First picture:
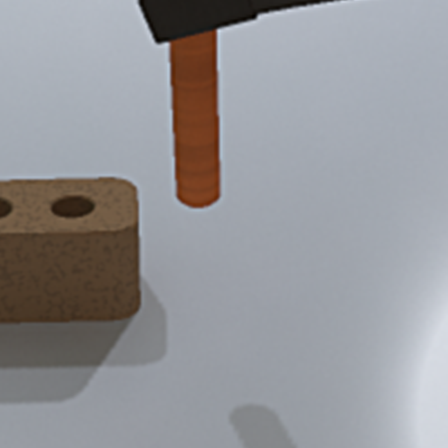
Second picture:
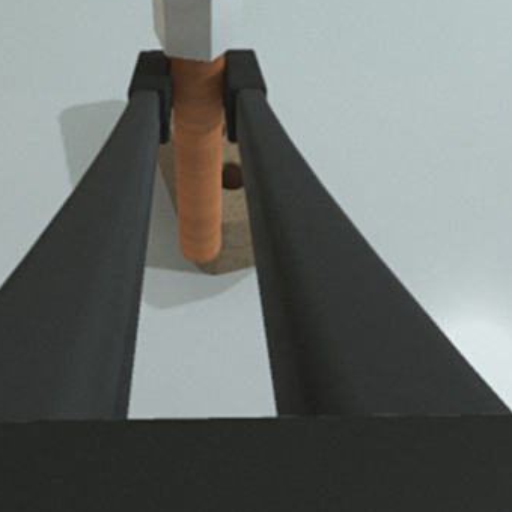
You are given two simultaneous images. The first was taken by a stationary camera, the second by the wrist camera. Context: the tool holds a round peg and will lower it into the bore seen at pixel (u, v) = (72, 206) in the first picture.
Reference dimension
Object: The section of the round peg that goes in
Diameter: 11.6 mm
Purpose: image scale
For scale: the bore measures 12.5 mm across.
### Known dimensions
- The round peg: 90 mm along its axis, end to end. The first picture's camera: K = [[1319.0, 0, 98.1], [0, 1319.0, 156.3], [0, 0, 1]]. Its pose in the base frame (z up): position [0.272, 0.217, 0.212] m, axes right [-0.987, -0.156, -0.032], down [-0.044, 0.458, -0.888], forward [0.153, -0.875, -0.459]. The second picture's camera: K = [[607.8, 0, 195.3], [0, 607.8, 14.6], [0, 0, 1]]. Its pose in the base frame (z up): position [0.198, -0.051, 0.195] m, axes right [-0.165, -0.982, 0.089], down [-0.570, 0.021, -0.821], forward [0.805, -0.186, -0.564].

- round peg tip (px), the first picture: (198, 198)
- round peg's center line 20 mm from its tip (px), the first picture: (196, 133)
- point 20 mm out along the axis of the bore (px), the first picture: (69, 142)
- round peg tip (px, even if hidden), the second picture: (199, 247)
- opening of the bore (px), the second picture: (230, 175)
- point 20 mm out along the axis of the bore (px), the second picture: (237, 134)
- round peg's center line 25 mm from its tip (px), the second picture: (198, 187)
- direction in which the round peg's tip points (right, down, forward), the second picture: [0.01, 0.83, 0.56]
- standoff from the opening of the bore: 1.5 cm
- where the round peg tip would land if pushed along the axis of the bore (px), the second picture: (195, 278)
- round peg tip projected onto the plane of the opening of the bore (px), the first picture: (198, 247)

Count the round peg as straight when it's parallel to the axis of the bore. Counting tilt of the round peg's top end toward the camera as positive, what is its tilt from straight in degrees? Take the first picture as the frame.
5°

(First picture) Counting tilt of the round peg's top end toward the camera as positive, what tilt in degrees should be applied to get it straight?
-5°

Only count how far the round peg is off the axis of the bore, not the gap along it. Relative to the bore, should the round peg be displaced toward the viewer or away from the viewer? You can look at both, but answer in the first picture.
Away from the viewer

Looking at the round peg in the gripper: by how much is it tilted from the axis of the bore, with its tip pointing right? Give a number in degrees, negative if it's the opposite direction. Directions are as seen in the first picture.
2

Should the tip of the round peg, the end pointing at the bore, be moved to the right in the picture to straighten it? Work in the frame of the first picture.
No

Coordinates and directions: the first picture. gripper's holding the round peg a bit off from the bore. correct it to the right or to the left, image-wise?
to the left
